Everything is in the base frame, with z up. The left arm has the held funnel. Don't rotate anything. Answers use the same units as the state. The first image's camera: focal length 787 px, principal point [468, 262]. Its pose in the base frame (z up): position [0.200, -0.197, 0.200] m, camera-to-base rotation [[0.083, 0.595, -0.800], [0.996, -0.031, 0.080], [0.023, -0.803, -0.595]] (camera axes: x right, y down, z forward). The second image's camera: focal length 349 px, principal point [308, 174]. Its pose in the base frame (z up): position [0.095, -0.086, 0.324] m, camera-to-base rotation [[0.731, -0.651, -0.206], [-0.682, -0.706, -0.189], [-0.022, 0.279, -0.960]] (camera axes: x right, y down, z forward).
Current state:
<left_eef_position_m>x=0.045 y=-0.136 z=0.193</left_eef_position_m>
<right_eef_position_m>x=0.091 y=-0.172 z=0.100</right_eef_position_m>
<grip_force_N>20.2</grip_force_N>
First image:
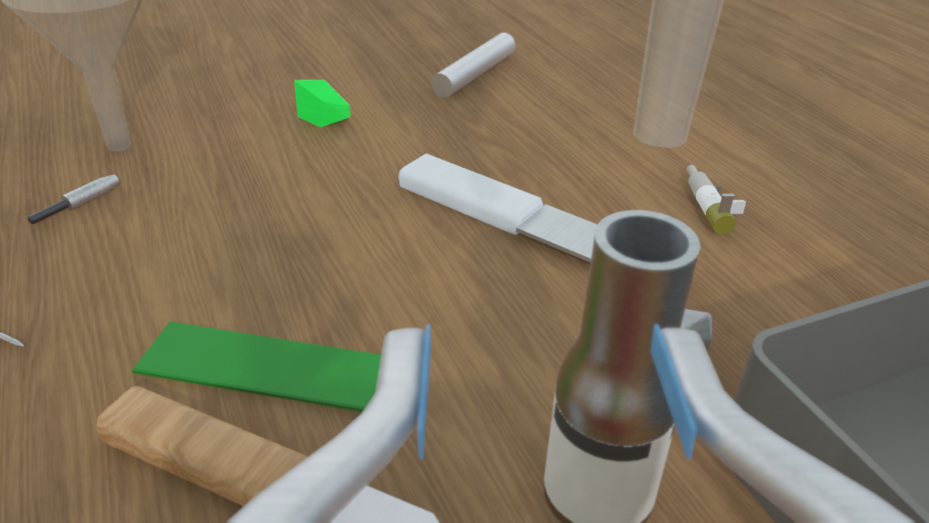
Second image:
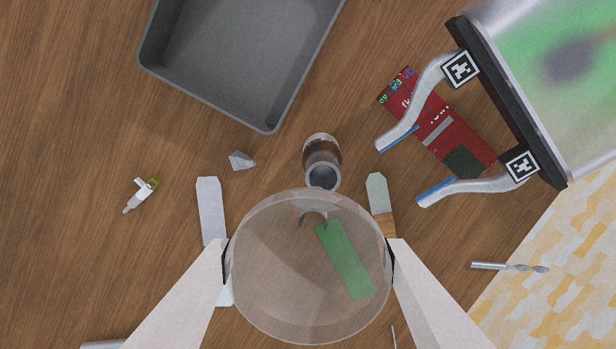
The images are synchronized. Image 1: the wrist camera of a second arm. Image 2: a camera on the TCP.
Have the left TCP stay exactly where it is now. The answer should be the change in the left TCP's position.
x=0.000 y=0.000 z=0.000
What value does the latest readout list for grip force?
20.2 N
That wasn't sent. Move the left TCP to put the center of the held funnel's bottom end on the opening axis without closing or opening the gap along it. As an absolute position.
x=0.051 y=-0.137 z=0.193
